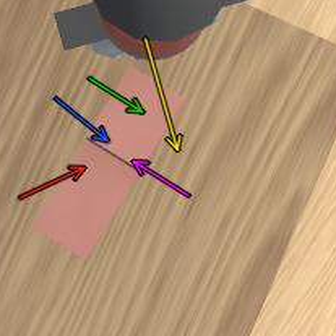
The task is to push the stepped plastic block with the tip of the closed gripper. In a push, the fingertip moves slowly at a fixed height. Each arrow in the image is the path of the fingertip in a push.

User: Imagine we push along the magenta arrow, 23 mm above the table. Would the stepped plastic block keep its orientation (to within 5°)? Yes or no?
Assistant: Yes
